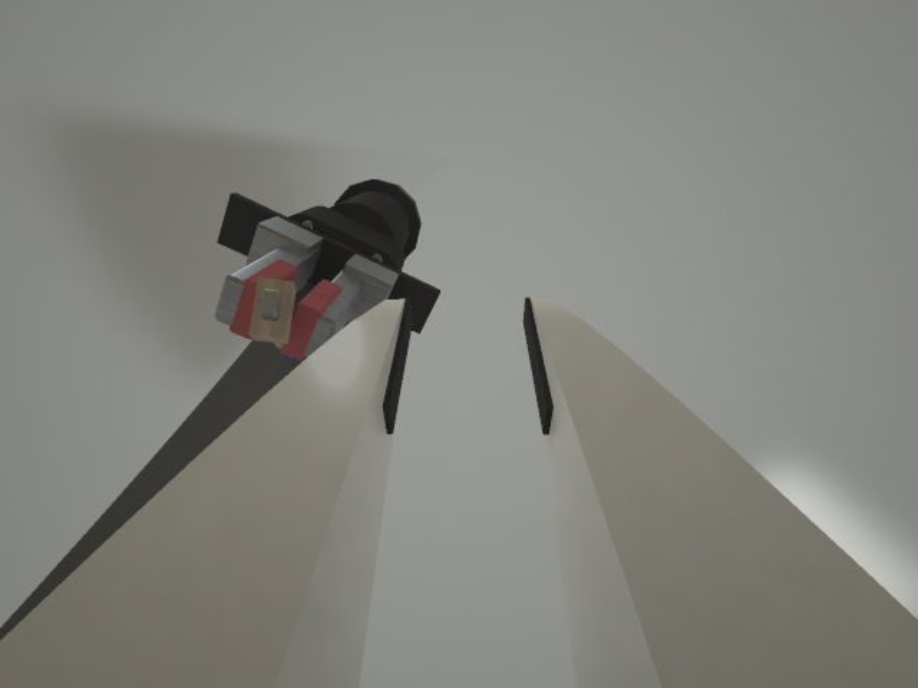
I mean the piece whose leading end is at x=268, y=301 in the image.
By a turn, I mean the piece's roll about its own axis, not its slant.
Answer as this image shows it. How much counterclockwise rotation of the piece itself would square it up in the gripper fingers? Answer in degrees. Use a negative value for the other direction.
-17.6

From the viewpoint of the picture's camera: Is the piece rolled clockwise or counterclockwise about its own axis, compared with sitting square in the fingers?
Counterclockwise
